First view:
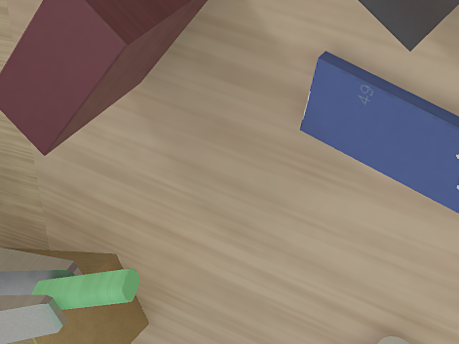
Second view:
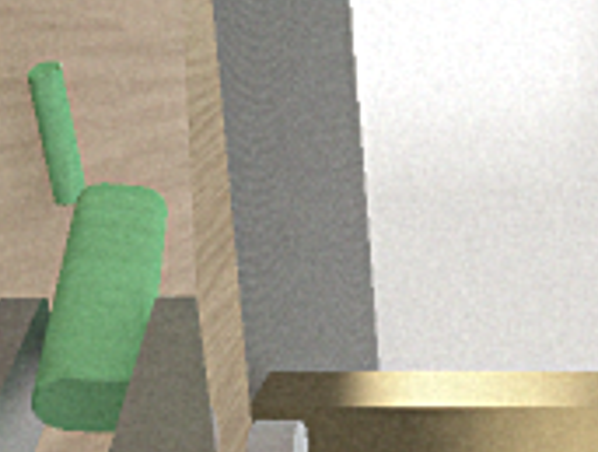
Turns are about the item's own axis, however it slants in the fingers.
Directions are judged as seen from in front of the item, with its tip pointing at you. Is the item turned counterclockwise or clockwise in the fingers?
Counterclockwise
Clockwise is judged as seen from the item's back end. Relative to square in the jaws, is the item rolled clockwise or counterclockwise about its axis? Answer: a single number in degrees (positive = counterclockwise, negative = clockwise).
-11
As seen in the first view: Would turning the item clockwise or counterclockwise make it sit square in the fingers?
Clockwise
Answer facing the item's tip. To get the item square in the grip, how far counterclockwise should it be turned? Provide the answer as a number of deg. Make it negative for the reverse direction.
-11
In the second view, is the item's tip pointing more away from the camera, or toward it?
Away
